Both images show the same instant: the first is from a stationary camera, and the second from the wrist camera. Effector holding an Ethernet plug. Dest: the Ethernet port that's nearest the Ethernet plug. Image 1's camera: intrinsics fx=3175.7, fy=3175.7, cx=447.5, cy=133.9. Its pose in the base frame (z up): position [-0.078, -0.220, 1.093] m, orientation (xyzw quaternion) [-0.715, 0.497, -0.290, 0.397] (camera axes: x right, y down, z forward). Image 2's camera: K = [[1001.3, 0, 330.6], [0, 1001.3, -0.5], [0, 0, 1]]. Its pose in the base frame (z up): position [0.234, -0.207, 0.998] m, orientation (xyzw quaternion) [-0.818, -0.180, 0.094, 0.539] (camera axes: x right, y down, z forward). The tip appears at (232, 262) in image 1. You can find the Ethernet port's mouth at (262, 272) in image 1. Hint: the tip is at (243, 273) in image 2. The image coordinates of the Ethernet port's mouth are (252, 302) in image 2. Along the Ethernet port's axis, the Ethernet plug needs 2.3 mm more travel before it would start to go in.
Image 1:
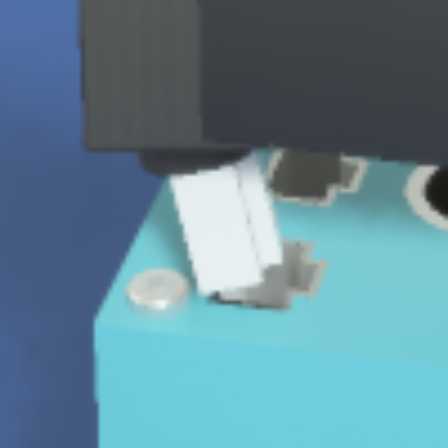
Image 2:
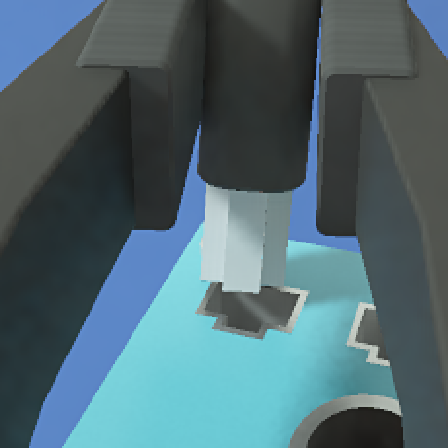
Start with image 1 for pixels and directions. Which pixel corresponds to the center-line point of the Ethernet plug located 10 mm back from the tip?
(211, 182)
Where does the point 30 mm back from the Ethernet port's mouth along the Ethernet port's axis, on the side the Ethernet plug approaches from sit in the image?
(259, 28)
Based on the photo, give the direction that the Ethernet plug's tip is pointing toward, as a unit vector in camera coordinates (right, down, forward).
[0.18, 0.86, 0.47]
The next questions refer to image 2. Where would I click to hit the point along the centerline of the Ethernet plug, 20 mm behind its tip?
(254, 139)
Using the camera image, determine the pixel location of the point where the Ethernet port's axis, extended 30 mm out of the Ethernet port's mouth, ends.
(254, 114)
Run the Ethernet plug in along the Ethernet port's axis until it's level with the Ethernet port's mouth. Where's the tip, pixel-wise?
(243, 286)
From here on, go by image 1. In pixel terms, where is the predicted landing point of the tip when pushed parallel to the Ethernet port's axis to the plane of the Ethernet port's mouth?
(232, 280)
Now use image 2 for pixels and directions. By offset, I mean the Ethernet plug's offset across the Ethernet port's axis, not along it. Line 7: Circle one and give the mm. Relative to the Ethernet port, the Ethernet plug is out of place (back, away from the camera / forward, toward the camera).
Back, away from the camera, 3 mm
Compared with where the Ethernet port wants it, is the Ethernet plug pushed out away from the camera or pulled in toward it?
Pushed out
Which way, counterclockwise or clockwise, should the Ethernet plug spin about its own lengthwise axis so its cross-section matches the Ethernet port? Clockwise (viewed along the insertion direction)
Clockwise
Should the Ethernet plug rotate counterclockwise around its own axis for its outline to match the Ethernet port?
No
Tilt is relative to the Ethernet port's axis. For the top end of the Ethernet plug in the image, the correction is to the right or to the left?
left
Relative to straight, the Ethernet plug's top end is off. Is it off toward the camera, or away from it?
away
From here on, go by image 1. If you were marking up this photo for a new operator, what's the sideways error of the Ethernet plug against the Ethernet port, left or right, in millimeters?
Left, 3 mm
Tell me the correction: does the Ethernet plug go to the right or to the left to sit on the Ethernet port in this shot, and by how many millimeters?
To the right, 3 millimeters
